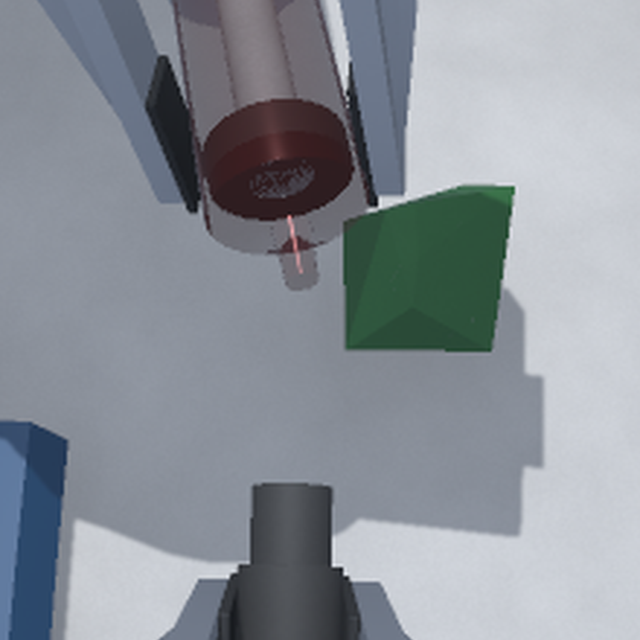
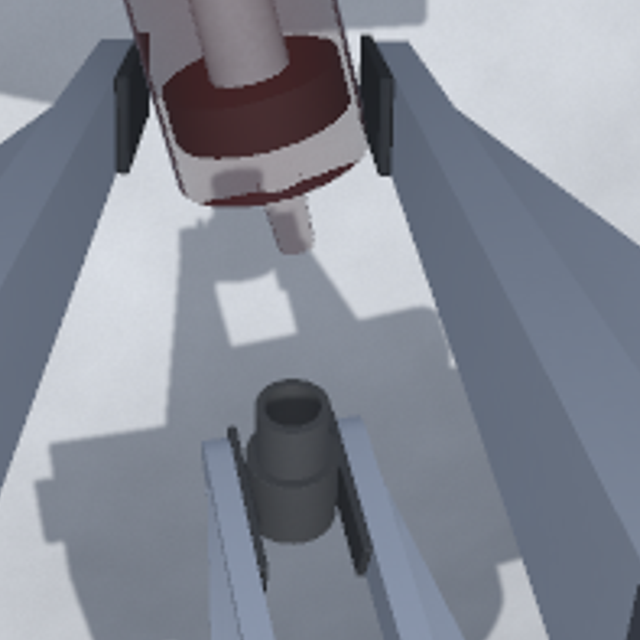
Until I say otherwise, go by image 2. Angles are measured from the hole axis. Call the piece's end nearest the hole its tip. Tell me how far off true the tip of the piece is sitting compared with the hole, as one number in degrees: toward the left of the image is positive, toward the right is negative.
-13.5°

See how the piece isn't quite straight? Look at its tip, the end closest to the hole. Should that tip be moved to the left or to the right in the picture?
Left

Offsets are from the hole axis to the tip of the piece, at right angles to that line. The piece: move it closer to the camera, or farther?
Closer

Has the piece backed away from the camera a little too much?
Yes

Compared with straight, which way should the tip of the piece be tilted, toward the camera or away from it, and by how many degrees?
Away from the camera, 10.7°

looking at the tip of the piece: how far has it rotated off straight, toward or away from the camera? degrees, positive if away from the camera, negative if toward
-10.7°

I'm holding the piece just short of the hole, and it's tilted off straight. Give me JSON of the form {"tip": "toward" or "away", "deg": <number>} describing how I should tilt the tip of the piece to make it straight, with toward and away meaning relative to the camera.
{"tip": "away", "deg": 10.7}
